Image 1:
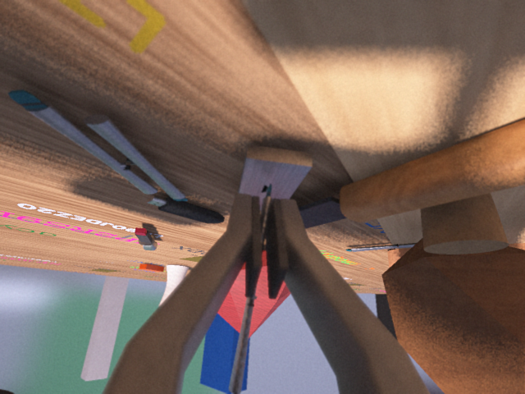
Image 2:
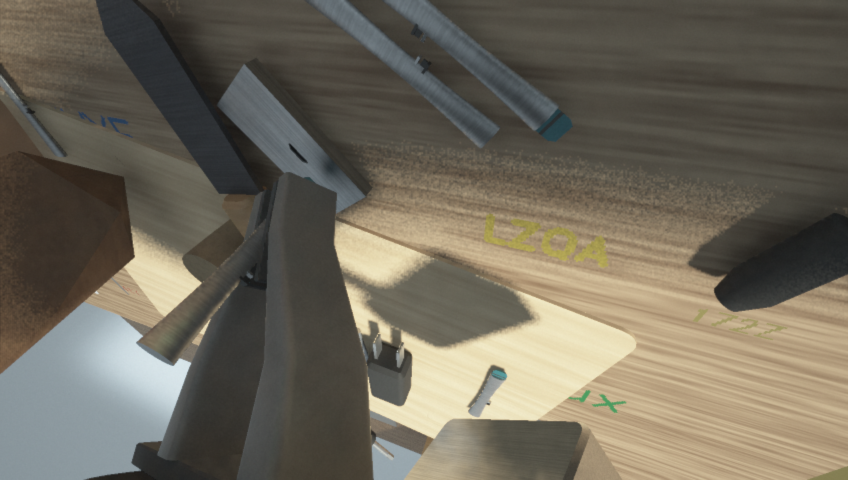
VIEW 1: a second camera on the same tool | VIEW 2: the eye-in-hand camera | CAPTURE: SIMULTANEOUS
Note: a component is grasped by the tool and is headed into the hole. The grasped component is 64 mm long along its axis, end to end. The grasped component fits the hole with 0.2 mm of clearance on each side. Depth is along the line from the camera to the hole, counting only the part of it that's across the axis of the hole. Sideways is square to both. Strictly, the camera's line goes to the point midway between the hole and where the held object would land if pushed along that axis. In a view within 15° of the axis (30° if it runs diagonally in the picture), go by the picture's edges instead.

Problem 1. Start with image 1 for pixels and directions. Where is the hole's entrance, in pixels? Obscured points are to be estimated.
[264, 189]
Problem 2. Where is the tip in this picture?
[270, 186]
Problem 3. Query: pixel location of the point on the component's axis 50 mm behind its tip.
[244, 336]
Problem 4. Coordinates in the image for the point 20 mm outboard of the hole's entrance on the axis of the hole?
[262, 237]
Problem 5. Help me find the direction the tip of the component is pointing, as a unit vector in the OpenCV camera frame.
[0.16, -0.92, 0.36]
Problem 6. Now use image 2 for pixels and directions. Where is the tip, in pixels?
[314, 183]
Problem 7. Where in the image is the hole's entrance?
[297, 154]
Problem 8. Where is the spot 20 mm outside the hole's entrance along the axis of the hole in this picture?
[256, 191]
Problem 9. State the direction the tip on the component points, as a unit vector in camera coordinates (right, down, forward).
[0.26, -0.63, 0.73]
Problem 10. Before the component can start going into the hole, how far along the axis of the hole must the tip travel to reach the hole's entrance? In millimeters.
3.0 mm
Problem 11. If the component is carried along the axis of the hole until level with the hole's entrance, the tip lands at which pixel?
[319, 178]
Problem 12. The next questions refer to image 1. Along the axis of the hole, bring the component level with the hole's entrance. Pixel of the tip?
[270, 179]
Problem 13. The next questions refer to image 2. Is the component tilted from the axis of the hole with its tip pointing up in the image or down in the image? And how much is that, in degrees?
0°
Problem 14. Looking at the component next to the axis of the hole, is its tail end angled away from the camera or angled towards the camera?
Towards
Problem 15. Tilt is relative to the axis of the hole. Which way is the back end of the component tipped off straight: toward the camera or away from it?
The back end is tipped toward the camera.
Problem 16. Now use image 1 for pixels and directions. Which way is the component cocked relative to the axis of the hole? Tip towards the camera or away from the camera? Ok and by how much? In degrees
Away, 1°
